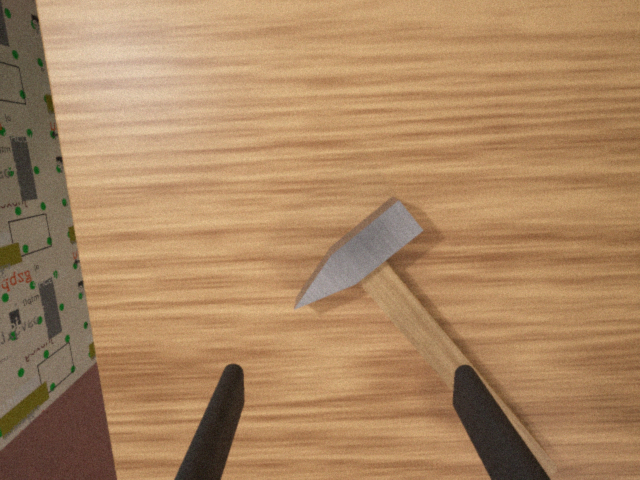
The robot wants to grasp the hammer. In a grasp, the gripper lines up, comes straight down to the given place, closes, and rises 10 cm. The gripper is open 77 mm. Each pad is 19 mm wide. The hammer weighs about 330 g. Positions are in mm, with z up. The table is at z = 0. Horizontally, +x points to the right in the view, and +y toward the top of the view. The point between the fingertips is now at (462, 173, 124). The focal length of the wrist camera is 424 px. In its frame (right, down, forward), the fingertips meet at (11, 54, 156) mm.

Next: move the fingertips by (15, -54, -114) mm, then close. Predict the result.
A finger hits the hammer on the way in.
